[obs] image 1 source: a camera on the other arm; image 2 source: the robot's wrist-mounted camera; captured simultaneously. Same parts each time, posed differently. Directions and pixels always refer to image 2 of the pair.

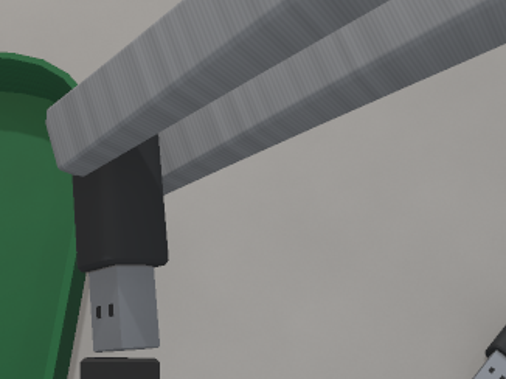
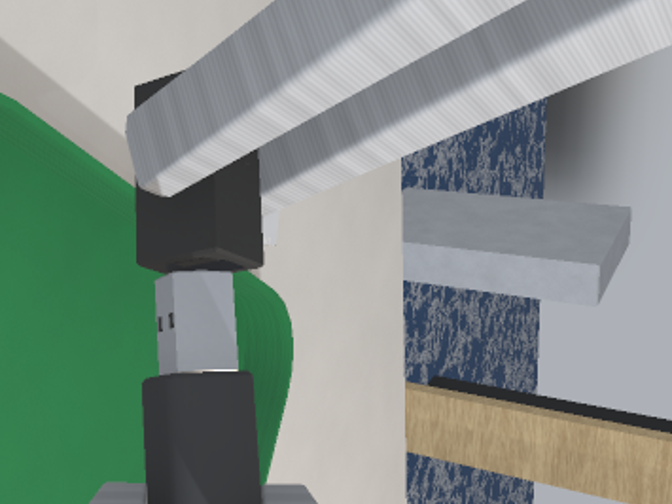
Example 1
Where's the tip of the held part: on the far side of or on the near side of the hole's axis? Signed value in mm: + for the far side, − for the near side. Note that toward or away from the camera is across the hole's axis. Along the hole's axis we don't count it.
-0.6

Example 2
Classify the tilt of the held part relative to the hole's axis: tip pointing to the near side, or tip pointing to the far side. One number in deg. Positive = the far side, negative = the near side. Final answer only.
-5

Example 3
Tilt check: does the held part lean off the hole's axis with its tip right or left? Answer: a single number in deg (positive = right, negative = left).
-2

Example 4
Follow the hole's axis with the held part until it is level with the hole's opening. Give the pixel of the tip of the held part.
(190, 266)

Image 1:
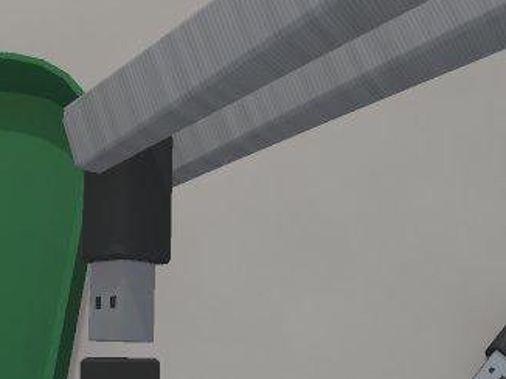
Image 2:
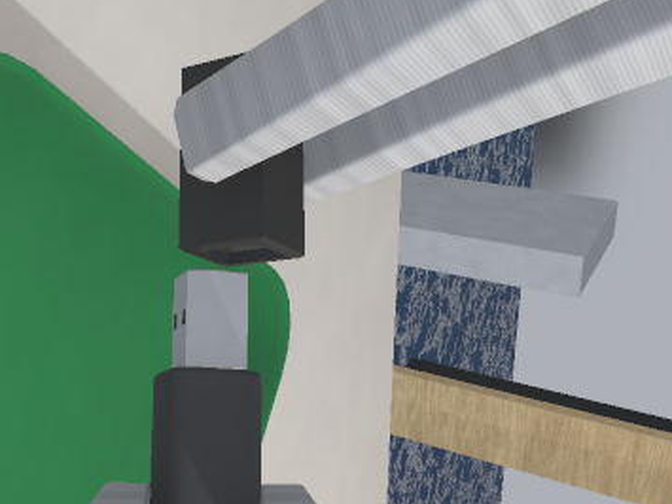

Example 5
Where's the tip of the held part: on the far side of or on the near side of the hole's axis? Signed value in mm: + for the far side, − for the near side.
1.9

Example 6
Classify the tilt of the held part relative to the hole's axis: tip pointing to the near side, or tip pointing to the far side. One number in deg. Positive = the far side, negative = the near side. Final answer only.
1

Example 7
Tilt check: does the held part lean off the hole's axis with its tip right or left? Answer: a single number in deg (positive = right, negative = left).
1

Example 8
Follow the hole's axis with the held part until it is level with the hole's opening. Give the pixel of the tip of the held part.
(209, 257)
